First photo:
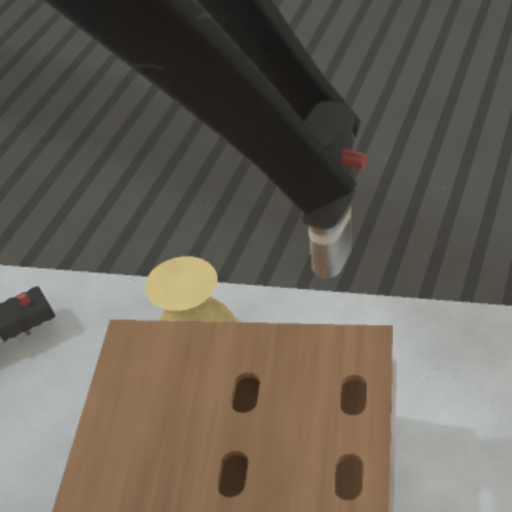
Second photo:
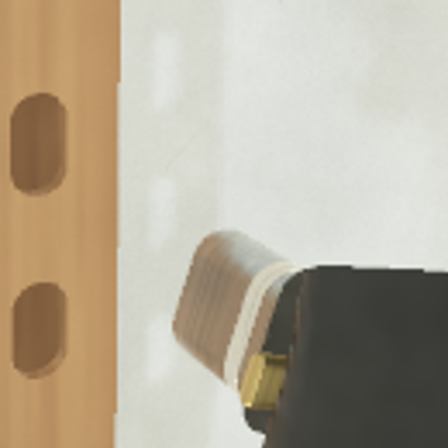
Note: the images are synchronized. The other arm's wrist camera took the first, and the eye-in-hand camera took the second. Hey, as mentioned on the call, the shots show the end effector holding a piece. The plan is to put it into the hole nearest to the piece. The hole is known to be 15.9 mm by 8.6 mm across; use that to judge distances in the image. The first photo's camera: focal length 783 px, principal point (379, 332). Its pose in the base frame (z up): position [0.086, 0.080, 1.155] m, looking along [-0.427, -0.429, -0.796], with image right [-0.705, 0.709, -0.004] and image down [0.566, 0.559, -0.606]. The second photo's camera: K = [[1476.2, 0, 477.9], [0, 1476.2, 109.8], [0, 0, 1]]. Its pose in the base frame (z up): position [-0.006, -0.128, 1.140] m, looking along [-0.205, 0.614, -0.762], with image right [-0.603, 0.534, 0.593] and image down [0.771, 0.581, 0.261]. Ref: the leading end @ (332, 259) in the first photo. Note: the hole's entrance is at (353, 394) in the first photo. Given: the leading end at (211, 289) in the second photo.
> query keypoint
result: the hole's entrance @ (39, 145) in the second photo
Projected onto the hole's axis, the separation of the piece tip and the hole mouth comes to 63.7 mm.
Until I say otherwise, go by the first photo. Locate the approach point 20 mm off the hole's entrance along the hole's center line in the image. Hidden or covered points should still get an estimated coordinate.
(351, 359)
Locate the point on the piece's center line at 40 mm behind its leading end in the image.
(324, 136)
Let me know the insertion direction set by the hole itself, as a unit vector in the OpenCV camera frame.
[0.00, 0.61, 0.80]
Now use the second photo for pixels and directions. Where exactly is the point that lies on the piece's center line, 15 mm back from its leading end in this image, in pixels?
(277, 336)
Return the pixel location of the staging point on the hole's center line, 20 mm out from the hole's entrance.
(92, 185)
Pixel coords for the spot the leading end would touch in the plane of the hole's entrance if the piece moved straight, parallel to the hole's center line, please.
(12, 135)
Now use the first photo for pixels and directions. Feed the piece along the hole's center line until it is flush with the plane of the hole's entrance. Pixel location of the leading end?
(342, 389)
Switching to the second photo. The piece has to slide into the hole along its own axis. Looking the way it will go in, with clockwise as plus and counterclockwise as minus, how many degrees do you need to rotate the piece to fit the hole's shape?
-18°
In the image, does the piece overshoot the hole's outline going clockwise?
Yes.
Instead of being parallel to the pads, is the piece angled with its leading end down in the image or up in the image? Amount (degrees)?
down, 1 degree
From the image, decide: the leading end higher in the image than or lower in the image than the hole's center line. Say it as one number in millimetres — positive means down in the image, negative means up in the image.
-2.4
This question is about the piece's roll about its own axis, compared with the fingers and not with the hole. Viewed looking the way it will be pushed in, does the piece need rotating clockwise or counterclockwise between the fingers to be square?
counterclockwise
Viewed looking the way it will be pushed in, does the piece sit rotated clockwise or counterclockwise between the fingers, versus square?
clockwise
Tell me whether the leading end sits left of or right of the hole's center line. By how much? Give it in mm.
left, 3.7 mm
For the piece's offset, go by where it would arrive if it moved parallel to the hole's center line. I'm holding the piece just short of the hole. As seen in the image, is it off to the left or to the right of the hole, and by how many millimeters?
To the left, 3.7 mm
